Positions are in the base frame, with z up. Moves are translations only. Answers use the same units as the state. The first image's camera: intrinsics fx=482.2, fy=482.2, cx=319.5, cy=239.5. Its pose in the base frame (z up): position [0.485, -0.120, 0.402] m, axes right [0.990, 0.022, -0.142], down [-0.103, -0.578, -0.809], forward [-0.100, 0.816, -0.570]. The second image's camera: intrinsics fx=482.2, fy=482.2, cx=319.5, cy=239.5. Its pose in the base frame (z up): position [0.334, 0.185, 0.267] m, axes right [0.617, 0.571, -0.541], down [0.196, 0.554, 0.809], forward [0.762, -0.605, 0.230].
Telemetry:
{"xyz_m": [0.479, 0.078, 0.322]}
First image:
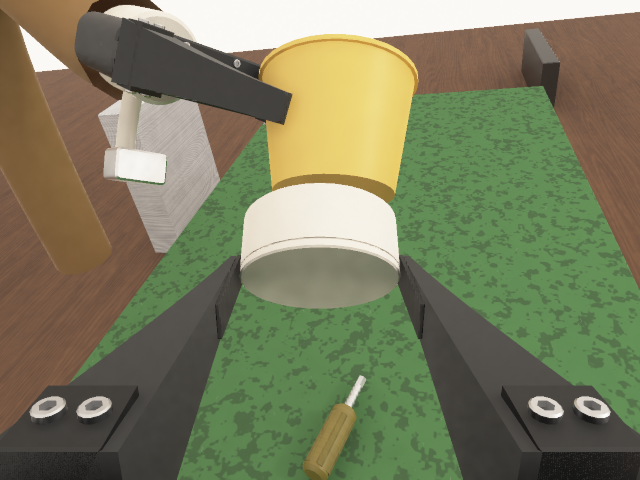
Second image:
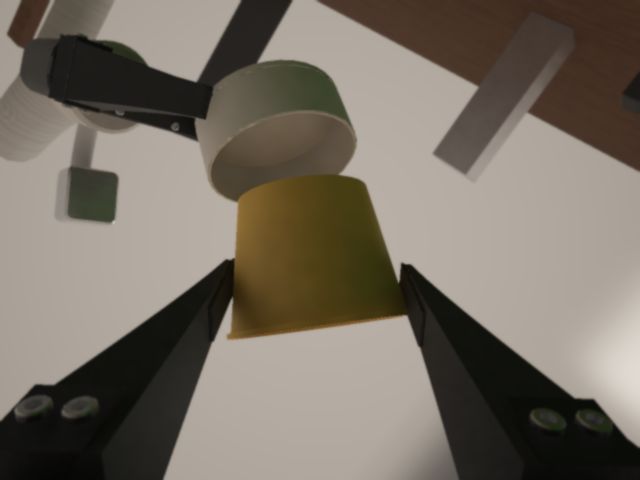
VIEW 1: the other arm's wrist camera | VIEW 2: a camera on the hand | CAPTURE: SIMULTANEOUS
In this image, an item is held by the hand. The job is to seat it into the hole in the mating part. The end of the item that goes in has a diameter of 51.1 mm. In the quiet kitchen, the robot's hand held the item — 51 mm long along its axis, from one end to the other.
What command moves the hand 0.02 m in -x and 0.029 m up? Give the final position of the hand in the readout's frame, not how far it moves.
[0.459, 0.078, 0.351]
